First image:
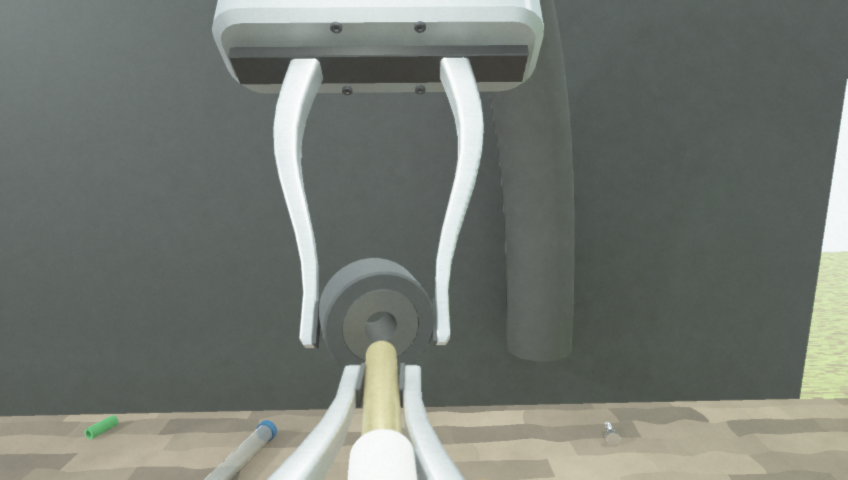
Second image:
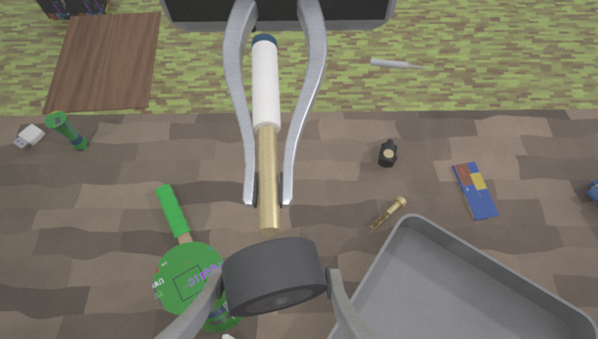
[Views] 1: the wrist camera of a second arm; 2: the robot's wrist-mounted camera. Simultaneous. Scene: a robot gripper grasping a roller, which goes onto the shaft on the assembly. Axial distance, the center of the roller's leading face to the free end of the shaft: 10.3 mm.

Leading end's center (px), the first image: (381, 326)
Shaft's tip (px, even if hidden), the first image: (381, 353)
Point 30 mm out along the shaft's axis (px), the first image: (380, 318)
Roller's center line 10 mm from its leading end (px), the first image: (375, 315)
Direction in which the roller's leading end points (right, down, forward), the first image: [0.28, 0.22, -0.93]
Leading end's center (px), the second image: (269, 255)
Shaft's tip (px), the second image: (269, 233)
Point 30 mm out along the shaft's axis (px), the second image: (272, 312)
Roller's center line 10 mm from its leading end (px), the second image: (275, 281)
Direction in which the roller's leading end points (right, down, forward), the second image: [-0.26, -0.84, 0.47]
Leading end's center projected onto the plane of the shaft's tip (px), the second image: (268, 229)
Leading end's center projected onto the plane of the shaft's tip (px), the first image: (381, 339)
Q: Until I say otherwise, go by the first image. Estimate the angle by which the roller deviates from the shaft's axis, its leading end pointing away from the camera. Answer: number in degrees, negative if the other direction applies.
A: +1
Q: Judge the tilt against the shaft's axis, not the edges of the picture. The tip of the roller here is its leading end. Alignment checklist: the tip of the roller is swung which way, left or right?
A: right
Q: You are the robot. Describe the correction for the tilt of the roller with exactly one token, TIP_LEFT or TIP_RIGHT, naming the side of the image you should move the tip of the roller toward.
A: TIP_LEFT
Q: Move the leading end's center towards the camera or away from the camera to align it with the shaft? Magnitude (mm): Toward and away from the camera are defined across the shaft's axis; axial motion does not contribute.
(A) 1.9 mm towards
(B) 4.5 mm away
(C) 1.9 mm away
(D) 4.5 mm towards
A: B
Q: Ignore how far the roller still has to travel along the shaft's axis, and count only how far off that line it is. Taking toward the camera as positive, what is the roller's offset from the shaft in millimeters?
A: 4.5 mm
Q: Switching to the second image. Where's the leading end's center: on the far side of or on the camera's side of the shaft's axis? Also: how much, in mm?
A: 4.5 mm to the camera's side
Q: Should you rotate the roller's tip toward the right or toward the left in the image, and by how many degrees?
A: Toward the right, 11°
